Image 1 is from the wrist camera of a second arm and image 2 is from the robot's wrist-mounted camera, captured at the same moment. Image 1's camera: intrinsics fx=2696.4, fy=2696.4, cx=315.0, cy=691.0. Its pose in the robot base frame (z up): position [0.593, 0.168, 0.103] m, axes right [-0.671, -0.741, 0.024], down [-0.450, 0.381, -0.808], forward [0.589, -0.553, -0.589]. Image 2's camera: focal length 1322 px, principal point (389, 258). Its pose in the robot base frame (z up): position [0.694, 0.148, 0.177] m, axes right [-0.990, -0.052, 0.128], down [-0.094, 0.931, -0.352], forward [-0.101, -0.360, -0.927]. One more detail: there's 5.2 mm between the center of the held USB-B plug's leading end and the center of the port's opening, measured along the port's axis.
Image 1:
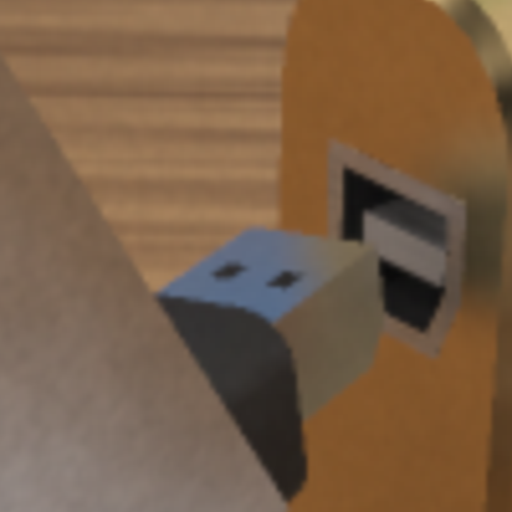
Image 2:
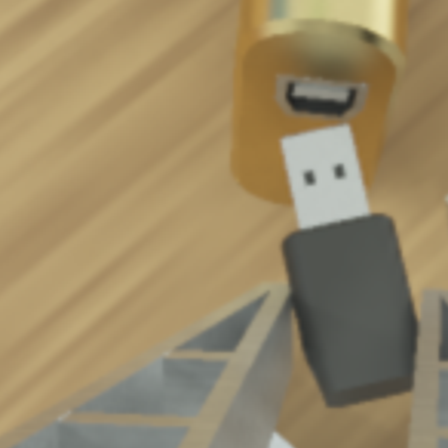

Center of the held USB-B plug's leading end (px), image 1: (322, 296)
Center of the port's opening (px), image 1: (393, 254)
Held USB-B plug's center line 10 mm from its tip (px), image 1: (220, 374)
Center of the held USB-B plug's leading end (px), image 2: (316, 142)
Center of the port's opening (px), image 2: (320, 99)
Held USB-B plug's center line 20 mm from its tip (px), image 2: (352, 301)
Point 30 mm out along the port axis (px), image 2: (301, 340)
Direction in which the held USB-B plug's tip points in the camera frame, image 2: [-0.22, -0.93, 0.31]
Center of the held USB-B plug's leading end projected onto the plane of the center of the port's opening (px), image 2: (319, 103)
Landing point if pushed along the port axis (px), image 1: (392, 268)

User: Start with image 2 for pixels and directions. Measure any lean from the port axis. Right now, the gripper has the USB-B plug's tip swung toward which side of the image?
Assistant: Left

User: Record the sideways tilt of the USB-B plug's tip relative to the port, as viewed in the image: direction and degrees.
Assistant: Left, 16°

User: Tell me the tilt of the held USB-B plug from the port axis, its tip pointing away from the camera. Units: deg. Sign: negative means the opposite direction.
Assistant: -1

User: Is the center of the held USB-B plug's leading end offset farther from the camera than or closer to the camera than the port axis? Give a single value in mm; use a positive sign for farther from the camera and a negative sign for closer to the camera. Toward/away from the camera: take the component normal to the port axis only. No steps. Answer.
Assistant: 0.9

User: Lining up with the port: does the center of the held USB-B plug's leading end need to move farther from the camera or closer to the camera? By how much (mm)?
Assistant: 0.9 mm closer

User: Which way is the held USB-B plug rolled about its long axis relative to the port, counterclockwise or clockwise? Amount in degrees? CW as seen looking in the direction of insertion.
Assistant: 9° counterclockwise

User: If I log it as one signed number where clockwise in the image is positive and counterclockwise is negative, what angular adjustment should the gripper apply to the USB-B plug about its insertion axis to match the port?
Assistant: 9°

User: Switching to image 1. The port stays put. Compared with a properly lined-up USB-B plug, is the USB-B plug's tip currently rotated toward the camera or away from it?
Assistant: The tip is rotated 13° away from the camera.

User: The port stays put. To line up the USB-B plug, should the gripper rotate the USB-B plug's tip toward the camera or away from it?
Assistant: Rotate the tip 13° toward the camera.

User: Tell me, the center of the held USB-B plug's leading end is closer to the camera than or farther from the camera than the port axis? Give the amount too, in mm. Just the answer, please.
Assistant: 0.5 mm farther

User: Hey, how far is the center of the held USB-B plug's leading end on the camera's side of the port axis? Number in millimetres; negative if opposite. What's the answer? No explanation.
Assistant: -0.5

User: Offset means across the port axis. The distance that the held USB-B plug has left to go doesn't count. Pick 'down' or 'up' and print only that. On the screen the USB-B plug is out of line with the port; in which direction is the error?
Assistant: down
